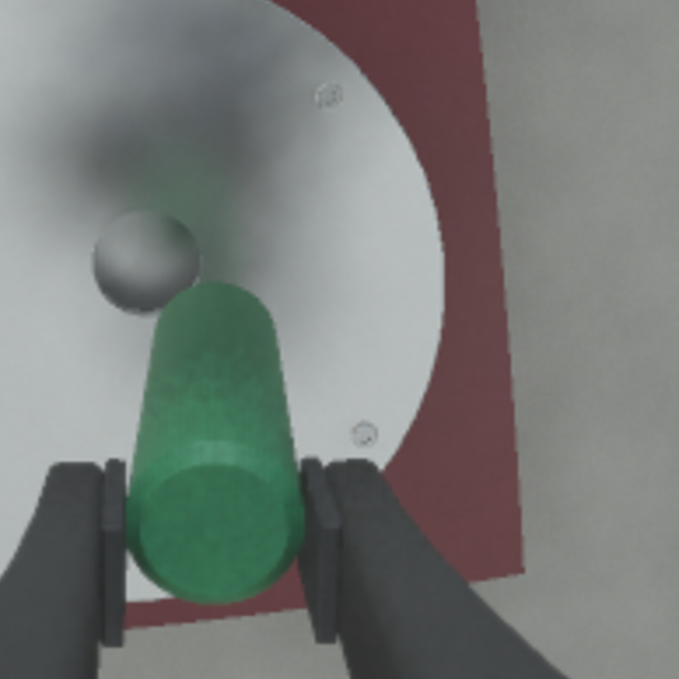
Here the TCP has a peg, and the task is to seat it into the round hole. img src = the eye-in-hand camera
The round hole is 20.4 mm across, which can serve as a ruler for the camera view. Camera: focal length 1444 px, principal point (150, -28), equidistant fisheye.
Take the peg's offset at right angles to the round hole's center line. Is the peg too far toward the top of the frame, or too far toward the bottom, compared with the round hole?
Too far toward the bottom
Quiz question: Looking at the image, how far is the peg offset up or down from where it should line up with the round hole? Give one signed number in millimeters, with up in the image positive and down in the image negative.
-5 mm
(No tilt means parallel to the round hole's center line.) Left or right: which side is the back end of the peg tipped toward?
Left
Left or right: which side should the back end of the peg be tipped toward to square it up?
Right
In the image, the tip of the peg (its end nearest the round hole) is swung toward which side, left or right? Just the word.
right
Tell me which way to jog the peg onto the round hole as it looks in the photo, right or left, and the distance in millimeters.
Left, 11 millimeters
